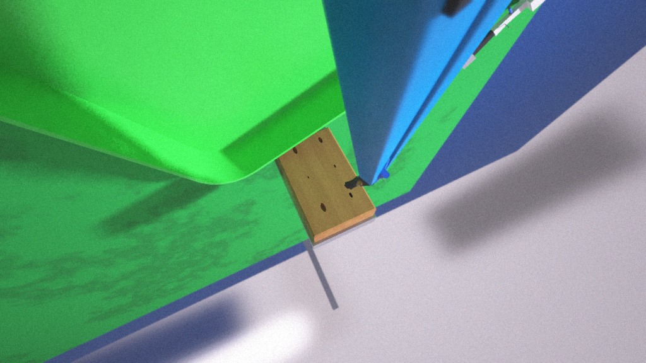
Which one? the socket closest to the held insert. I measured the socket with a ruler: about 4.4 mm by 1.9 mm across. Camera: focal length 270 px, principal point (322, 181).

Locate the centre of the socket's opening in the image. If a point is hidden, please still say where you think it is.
(350, 195)
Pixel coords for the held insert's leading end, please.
(346, 186)
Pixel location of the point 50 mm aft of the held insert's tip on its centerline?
(376, 173)
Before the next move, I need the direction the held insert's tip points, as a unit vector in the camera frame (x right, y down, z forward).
[-0.22, 0.16, 0.96]
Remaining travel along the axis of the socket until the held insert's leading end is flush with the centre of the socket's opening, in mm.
18.8 mm
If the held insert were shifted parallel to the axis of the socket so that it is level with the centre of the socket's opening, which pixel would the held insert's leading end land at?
(344, 197)
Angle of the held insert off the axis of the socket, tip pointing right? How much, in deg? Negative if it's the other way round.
-16
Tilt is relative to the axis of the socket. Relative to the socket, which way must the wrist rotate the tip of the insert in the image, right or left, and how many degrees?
Right, 16 degrees
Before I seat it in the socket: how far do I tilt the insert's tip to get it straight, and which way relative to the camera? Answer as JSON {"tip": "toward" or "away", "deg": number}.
{"tip": "toward", "deg": 13}
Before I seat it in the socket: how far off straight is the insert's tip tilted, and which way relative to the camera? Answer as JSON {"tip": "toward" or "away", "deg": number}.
{"tip": "away", "deg": 13}
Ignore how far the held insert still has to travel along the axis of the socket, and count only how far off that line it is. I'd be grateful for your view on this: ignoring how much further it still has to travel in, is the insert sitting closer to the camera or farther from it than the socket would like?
closer
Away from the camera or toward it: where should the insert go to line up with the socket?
Away from it
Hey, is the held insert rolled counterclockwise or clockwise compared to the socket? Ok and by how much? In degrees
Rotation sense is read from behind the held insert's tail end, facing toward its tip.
Unclear from this view: somewhere between 7° clockwise and 42° counterclockwise. I'd look again from closer, or from another side.
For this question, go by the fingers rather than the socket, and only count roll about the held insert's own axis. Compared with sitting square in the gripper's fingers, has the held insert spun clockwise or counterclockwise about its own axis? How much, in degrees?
Can't tell exactly from this view: somewhere between 28° clockwise and 21° counterclockwise. I'd look again from closer, or from another side.
